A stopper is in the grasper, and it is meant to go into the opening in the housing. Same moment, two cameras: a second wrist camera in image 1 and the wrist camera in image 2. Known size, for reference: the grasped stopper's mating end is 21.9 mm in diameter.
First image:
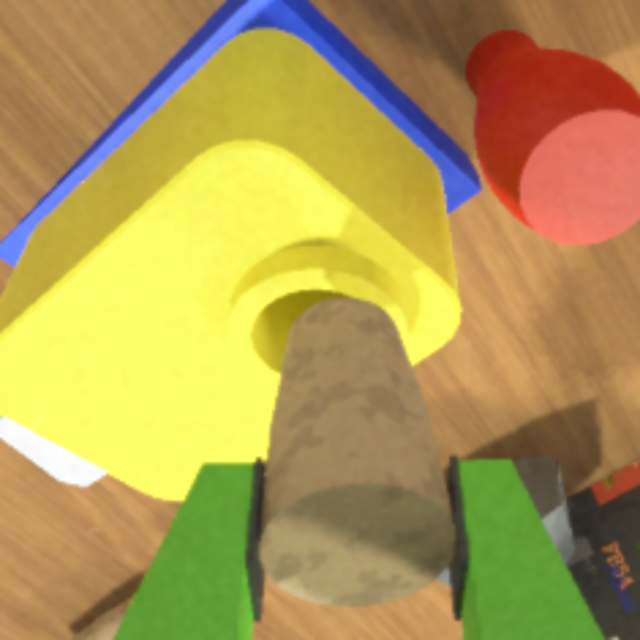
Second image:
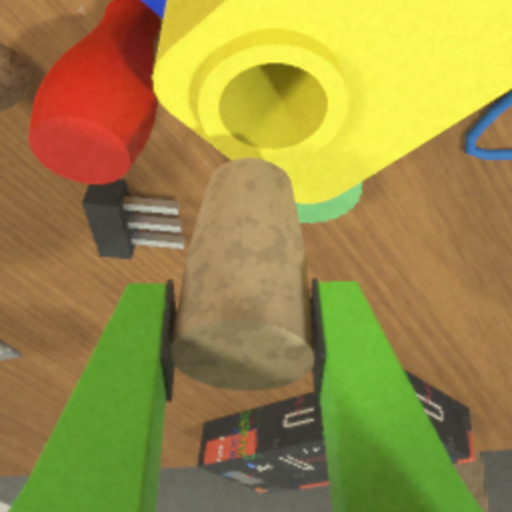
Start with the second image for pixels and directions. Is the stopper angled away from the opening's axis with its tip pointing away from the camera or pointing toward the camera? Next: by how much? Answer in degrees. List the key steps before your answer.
If it were straight, the stopper would be seen about 45° from end-on
It's seen about 49° from end-on
Its tail end leans 49 - 45 = 4° away from the camera, so its tip points toward the camera
Final answer: 4 degrees toward
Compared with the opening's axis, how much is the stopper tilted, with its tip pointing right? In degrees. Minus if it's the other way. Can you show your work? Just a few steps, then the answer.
Tip at (250, 187)
30 mm back along its center line: (243, 322)
If it were straight, that would be at (253, 315)
The difference has a component of 10.2 px left
At about 6.0 px/mm, that's 10.2 / 6.0 = 1.7 mm
Its tail end leans asin(1.7 / 30) = 3° that way, so its tip points right
Final answer: 3
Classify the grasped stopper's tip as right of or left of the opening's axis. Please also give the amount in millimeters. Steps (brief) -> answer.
Tip at (250, 187), opening at (273, 108)
Gap along the axis ≈ 11.7 mm
Pushed straight in, it lands at (249, 148)
Its miss has a component of 25.2 px left
Scale that way ≈ 4.74 px/mm
Offset = 25.2 / 4.74 = 5.3 mm
Final answer: 5.3 mm left
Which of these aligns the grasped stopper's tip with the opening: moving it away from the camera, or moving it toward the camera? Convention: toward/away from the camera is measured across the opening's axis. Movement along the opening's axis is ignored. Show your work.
The second image: tip at (250, 187), opening at (273, 108)
The first image: tip at (344, 341), opening at (317, 338)
Let g be the gap along the axis, d the offset away from the second image's camera, and s the offset to the right in the second image
s ≈ -5.3 mm
In the second image it looks 15.6 mm out along the axis: 0.62 g + 0.79 d + 0.03 s = 15.6
In the first image it looks 0.3 mm out along the axis: 0.71 g - 0.7 d + 0.08 s = 0.3
Solving: g = 11.7 mm, d = 10.8 mm
Final answer: toward
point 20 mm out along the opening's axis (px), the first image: (313, 433)
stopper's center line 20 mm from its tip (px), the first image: (351, 442)
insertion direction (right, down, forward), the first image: [-0.01, -0.62, 0.78]
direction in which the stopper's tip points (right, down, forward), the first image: [-0.06, -0.56, 0.82]
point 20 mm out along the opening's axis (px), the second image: (277, 175)
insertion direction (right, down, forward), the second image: [-0.01, -0.62, 0.78]
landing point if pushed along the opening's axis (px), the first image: (344, 289)
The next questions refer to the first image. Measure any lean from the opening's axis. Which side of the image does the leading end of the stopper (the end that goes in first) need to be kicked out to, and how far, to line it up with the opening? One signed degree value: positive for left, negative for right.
-3°
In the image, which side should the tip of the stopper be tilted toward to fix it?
Right
